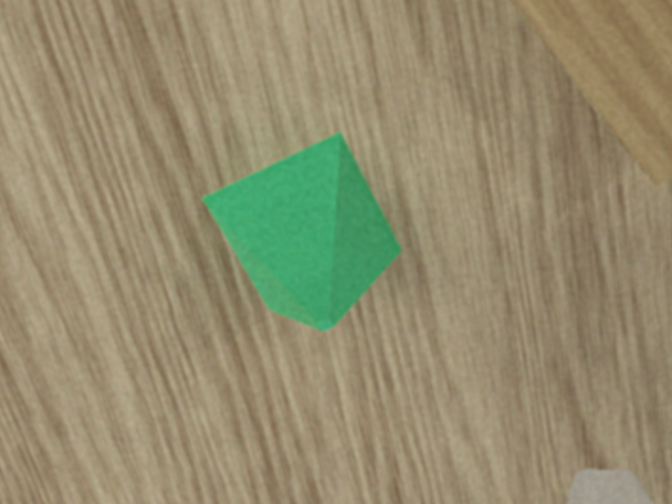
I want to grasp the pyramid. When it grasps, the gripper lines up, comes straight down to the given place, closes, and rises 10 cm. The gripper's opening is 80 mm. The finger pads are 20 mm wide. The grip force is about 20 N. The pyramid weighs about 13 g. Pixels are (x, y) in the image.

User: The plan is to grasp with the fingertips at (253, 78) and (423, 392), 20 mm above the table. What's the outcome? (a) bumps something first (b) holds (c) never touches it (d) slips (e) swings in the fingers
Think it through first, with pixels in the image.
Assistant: Way in: clear.
The fingers overlap it by 18 mm from their tips.
Width at the pads: 16 mm
Once gripped, the pads press on it about 20° from head-on.
Weight: about 13 g
Center of mass: (308, 248), 3 mm horizontally from the middle of where it's gripped
The pads can hold that.
Answer: b
